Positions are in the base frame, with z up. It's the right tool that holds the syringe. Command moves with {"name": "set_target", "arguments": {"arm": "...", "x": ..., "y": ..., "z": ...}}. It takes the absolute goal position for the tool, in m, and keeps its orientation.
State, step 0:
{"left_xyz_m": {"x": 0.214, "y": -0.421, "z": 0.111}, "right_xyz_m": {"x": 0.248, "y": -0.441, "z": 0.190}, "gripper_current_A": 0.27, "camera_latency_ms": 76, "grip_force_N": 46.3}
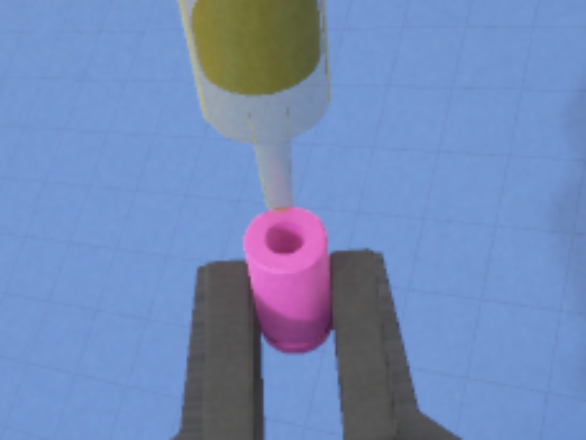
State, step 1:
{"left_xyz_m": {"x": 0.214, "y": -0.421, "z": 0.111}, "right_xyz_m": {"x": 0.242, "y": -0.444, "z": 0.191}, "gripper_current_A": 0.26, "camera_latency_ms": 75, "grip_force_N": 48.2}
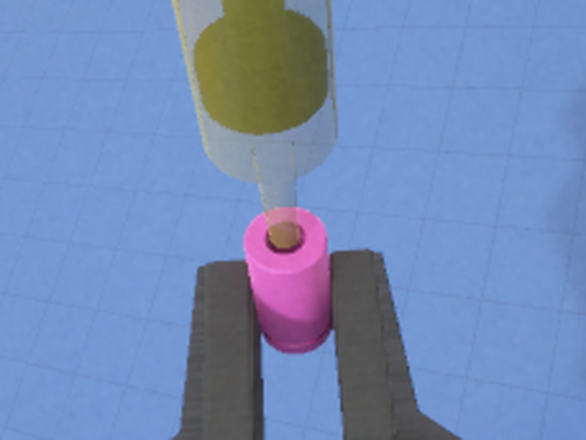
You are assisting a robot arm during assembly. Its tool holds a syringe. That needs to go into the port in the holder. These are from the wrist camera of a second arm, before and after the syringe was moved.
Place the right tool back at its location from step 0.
{"name": "set_target", "arguments": {"arm": "right", "x": 0.248, "y": -0.441, "z": 0.190}}
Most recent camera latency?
75 ms
